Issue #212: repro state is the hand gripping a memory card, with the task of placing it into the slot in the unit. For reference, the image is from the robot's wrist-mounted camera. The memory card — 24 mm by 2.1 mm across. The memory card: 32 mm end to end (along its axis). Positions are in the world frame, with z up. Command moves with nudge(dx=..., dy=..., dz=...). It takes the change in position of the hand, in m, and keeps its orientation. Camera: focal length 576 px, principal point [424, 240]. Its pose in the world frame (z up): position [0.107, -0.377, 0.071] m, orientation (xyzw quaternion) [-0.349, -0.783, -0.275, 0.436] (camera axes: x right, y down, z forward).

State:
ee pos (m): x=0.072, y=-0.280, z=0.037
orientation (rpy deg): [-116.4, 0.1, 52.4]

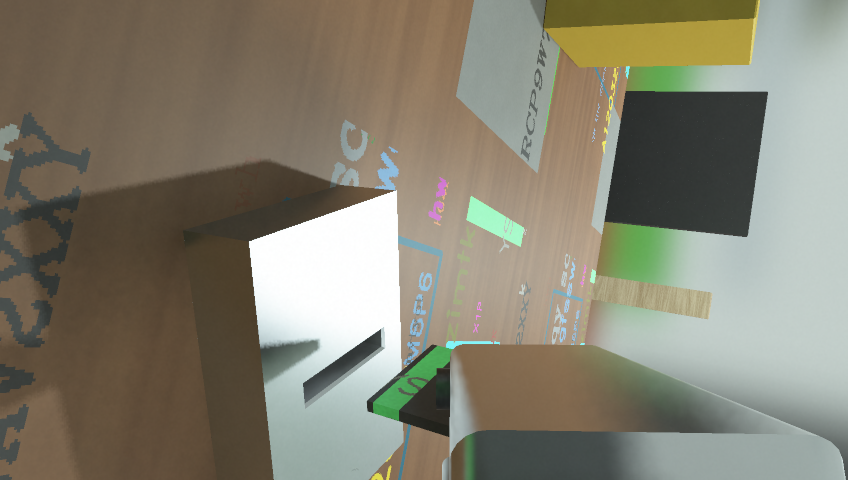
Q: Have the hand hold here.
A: nudge(dx=0.000, dy=0.000, dz=0.000)

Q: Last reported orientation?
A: [-116.4, 0.1, 52.4]
